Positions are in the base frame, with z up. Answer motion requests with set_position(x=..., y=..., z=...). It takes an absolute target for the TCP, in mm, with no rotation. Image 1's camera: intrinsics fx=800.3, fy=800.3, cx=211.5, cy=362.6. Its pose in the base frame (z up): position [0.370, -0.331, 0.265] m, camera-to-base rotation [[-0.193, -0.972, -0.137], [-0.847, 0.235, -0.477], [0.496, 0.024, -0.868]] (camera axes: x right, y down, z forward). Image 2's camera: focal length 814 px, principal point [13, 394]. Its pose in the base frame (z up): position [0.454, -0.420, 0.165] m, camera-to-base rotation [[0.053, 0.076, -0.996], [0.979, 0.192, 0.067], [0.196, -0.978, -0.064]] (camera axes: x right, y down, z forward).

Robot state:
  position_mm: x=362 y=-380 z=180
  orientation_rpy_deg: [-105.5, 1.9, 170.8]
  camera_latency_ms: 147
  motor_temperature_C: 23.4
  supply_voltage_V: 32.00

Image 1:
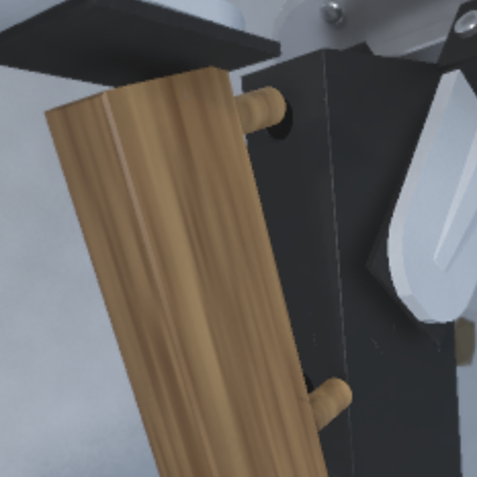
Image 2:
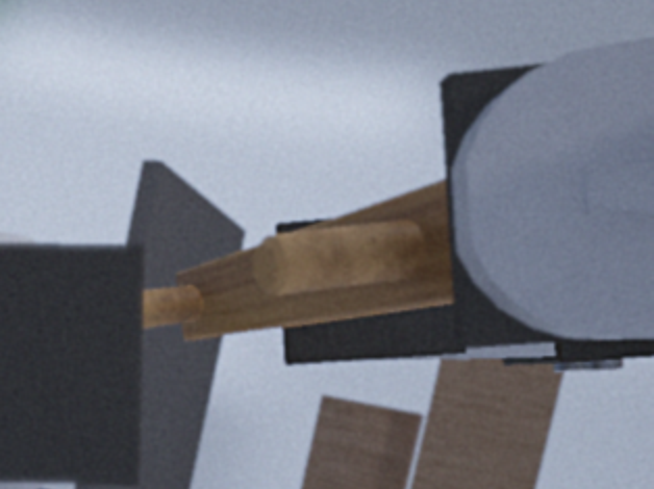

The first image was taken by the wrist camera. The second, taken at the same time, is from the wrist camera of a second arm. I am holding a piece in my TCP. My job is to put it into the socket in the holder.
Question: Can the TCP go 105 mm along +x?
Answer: set_position(x=467, y=-380, z=180)
